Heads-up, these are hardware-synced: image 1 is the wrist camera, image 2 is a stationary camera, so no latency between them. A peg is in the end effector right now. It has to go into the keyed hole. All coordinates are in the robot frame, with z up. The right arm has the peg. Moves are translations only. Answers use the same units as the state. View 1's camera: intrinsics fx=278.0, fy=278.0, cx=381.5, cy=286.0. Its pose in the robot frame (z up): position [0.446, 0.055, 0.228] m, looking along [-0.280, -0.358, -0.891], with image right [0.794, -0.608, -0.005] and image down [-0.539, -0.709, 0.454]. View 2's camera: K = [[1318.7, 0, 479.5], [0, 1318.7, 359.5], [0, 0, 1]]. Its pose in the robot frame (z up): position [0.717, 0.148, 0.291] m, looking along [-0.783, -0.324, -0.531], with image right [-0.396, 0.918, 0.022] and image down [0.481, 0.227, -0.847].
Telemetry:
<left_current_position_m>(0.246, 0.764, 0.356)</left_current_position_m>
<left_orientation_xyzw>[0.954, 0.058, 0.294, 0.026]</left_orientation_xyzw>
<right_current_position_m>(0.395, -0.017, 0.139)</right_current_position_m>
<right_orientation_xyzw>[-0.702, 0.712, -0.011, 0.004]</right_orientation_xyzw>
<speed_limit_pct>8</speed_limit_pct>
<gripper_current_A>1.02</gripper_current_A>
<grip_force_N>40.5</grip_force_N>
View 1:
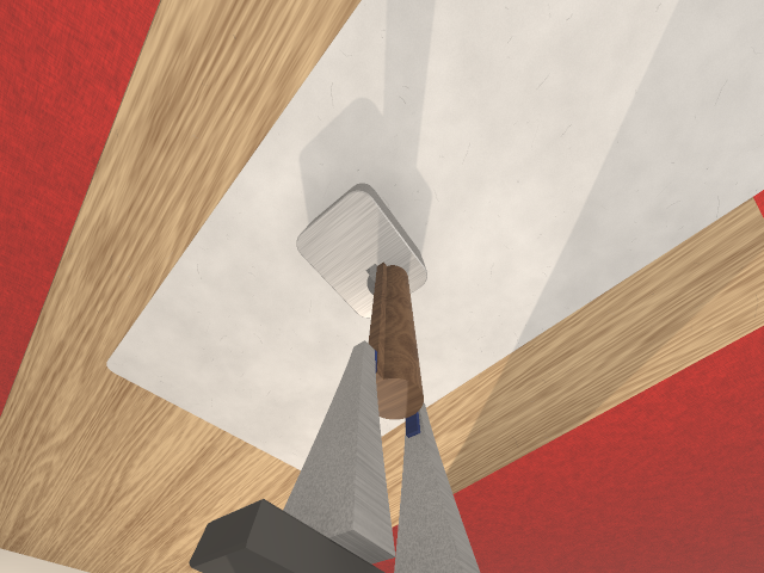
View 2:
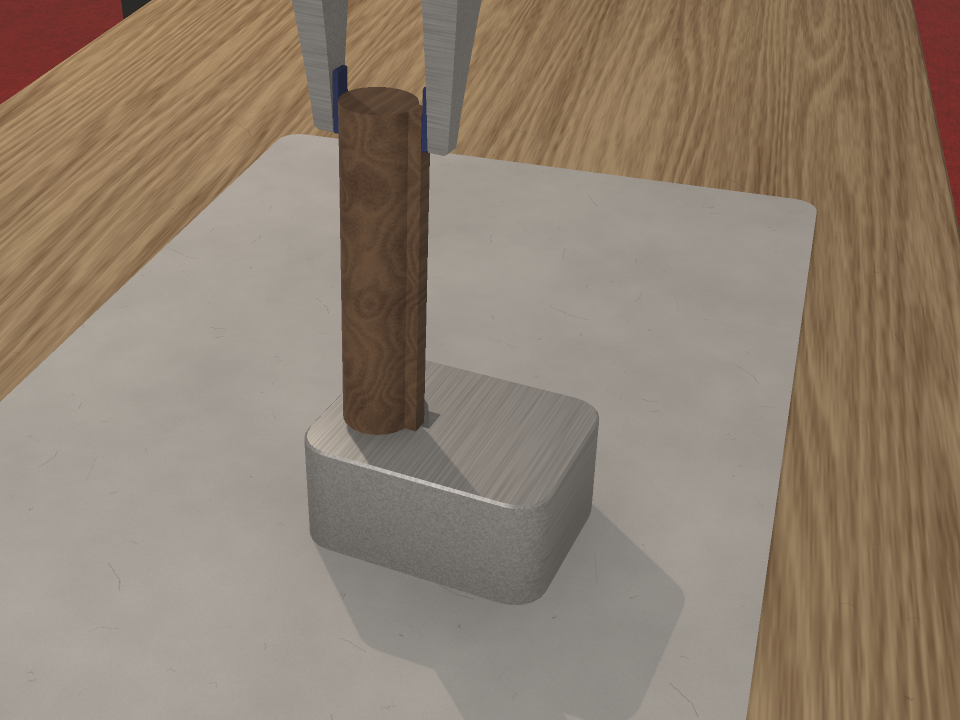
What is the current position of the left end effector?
(0.246, 0.764, 0.356)
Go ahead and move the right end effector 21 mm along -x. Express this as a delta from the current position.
(-0.021, 0.000, 0.000)
